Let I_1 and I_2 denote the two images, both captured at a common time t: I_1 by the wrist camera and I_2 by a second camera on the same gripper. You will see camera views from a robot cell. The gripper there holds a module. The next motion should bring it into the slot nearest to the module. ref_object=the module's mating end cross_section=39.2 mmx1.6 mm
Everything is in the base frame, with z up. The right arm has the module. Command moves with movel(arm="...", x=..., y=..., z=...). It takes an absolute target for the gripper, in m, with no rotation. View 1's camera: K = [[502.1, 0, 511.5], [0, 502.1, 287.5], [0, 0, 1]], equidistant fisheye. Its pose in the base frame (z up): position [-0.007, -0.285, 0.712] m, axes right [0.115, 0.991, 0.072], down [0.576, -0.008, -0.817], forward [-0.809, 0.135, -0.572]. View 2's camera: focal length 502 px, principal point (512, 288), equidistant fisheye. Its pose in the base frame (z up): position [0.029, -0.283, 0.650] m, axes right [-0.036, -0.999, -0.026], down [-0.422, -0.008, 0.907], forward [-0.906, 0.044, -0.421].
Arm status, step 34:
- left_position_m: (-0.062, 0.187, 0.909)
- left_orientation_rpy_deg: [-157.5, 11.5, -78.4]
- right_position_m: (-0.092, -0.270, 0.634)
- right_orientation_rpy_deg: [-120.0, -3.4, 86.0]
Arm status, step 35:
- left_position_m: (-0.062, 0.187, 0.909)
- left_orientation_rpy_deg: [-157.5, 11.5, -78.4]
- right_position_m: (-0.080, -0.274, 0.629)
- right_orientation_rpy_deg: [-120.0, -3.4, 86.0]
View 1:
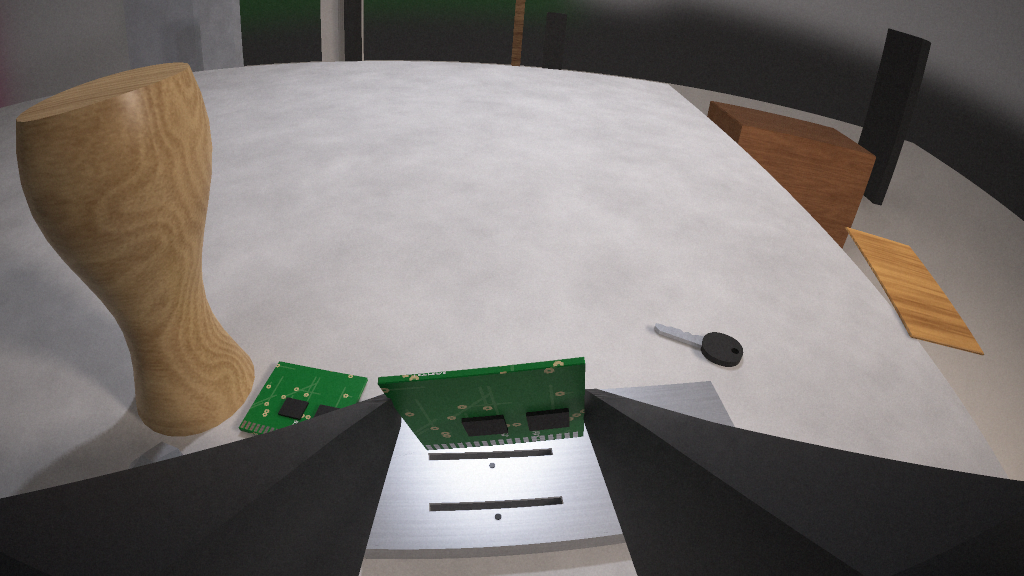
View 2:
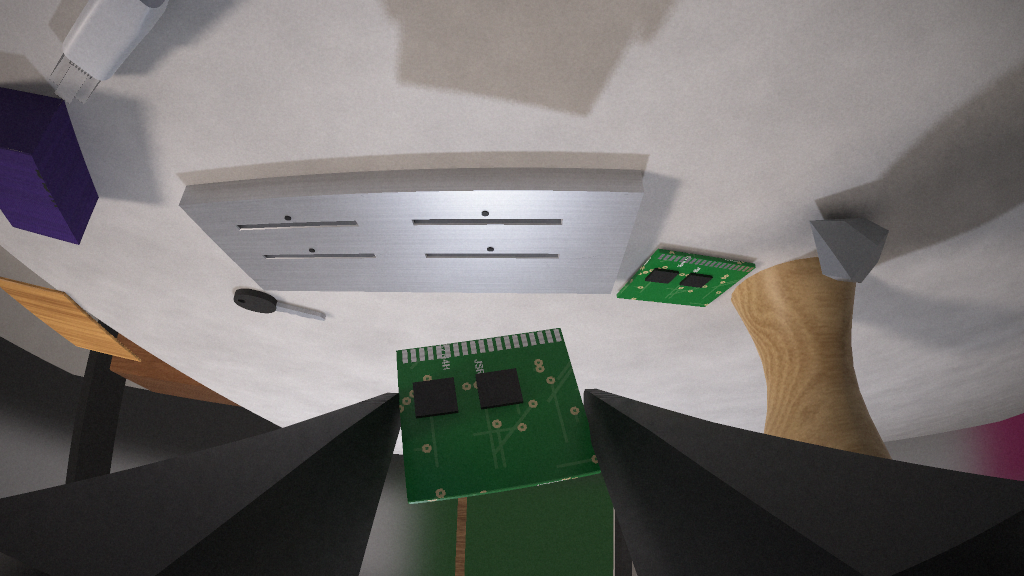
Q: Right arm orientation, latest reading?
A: [-120.0, -3.4, 86.0]
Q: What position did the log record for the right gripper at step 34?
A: (-0.092, -0.270, 0.634)
